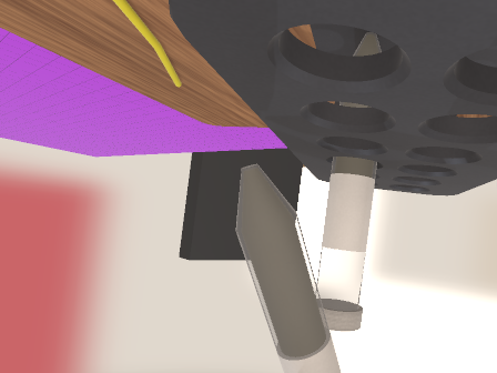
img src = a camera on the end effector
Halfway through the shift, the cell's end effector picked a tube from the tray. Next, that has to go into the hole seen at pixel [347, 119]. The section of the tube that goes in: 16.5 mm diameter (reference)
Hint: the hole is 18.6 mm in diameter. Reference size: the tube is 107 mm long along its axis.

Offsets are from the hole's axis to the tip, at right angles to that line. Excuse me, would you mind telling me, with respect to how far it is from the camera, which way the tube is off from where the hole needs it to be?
Too far from the camera
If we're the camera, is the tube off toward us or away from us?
away from us
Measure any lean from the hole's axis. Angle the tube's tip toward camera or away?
away
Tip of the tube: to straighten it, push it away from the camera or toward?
Away
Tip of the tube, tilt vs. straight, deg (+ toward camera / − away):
17°
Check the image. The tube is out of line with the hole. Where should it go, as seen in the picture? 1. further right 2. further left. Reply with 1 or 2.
1
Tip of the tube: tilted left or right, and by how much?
Left by 22°
